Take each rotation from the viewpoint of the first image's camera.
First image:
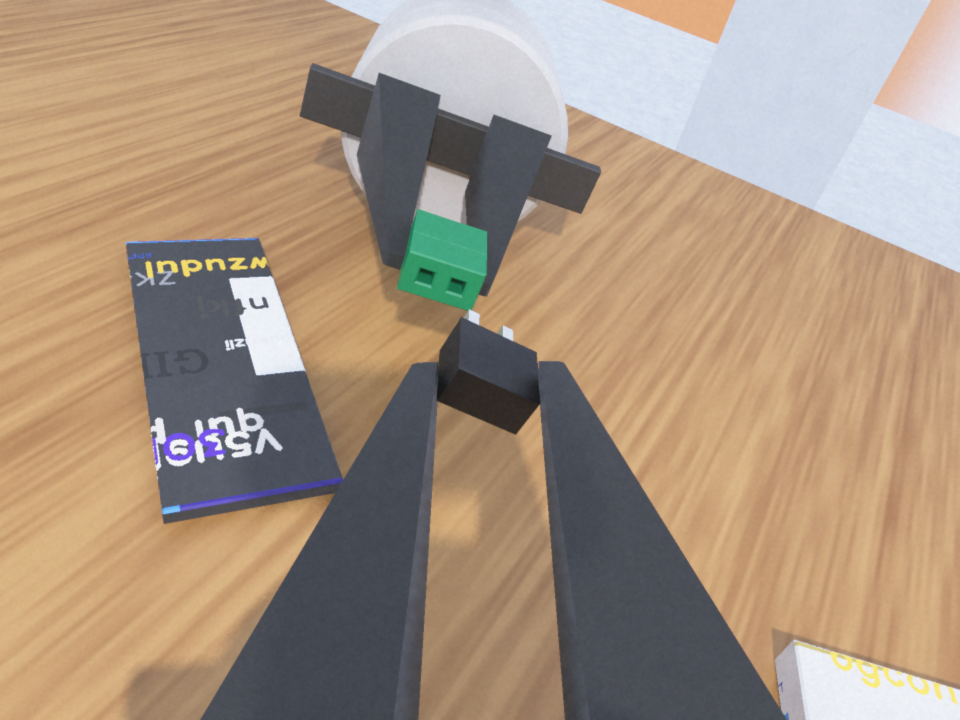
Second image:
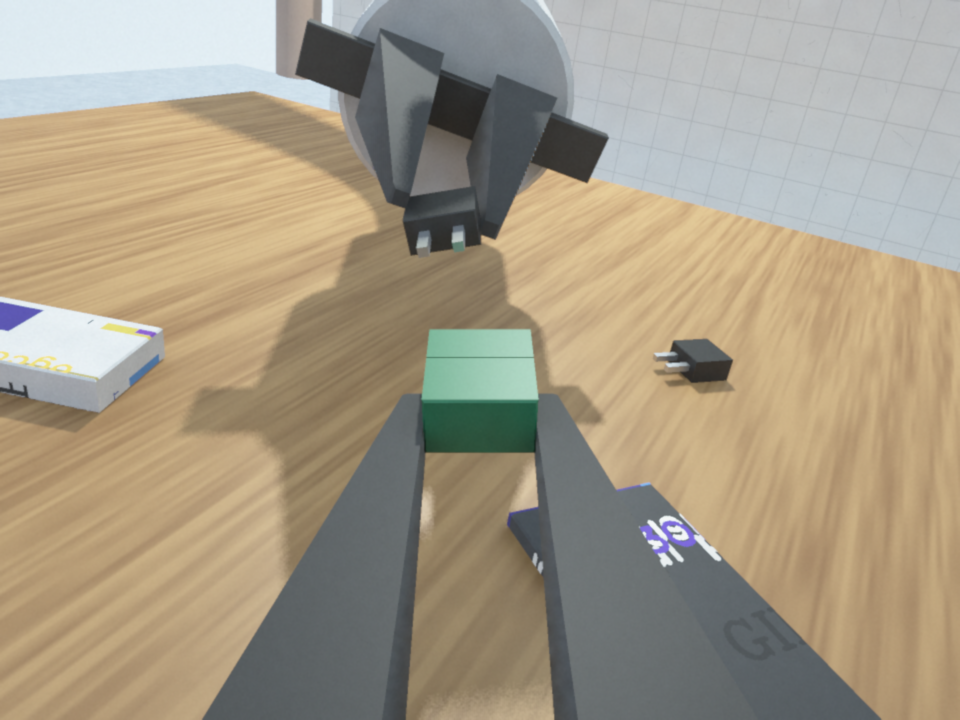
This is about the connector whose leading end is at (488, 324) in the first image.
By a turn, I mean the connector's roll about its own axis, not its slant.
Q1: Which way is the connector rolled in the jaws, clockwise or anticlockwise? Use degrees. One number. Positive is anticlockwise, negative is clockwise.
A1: -30
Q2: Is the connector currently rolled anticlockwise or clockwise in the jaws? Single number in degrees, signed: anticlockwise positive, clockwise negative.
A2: -30
